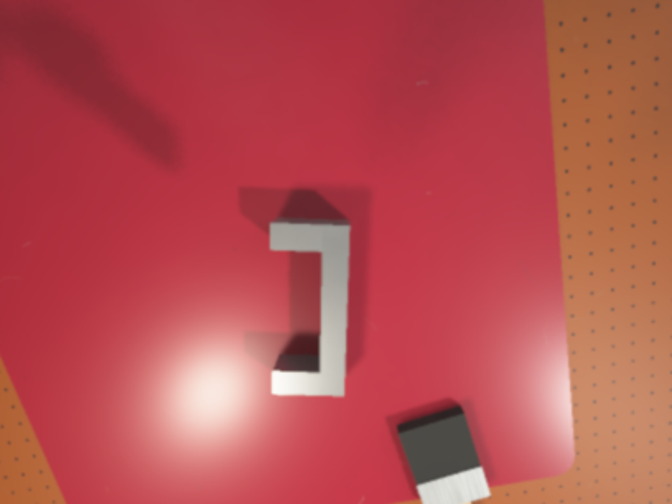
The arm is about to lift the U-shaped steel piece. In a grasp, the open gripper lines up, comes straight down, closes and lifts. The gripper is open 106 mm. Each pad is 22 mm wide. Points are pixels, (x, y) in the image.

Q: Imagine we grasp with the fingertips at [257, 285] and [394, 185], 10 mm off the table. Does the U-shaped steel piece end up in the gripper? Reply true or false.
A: true
